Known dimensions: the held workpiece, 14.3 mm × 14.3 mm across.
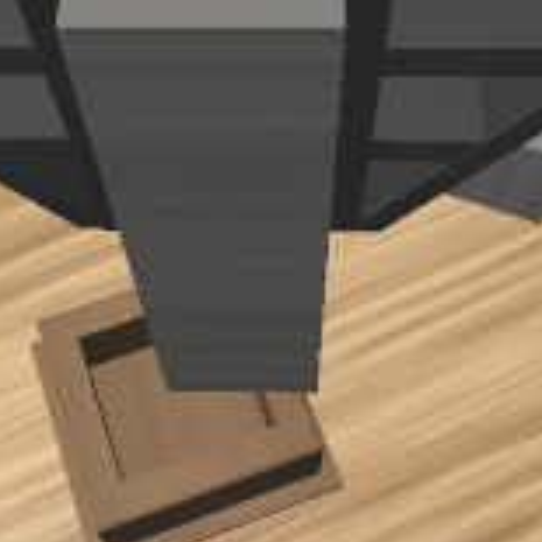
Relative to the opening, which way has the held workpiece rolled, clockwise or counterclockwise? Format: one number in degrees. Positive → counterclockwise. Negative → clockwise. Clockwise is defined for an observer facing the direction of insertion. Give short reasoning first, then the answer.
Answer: Across its lower end, its midline runs from (172, 321) to (317, 323)
Matched to the opening, that would run from (175, 347) to (311, 298)
So it's rolled about 22° clockwise
=> -22
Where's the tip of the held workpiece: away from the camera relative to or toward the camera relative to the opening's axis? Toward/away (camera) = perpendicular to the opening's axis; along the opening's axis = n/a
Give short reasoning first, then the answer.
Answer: Lower end at (244, 322), opening at (175, 381)
Gap along the axis ≈ 4.1 mm
Pushed straight in, it lands at (245, 338)
Its miss has a component of 33.6 px away from the camera
Scale that way ≈ 9.25 px/mm
Offset = 33.6 / 9.25 = 3.6 mm
=> Away
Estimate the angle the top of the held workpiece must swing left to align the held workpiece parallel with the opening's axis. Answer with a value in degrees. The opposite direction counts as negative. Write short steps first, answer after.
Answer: Lower end at (244, 322)
30 mm back along its center line: (229, 160)
If it were straight, that would be at (239, 157)
The difference has a component of 10.3 px left
At about 13.65 px/mm, that's 10.3 / 13.65 = 0.8 mm
Its top leans asin(0.8 / 30) = 2° that way, so its lower end points right
=> -2
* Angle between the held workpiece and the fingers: 0°
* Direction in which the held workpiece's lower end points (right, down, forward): [0.02, 0.49, 0.87]
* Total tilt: 1°
